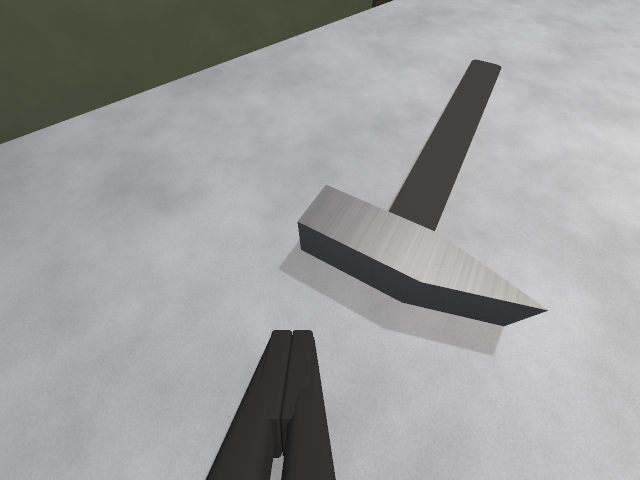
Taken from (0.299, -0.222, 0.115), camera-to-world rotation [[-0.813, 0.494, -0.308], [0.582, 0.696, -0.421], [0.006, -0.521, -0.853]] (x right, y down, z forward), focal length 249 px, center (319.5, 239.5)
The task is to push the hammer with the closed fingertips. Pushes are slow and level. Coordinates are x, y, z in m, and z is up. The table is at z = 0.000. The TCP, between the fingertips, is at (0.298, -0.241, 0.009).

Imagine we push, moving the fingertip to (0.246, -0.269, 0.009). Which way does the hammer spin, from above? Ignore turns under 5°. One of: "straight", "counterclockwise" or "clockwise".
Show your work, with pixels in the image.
The push goes from (293, 346) to (349, 234).
In the image, it goes mostly up.
The center of mass is at (396, 235). Projected to the push's height, it's at (394, 239).
The push's line passes left of the center of mass.
Pushing up, left of the center of mass, turns it clockwise.
Answer: clockwise
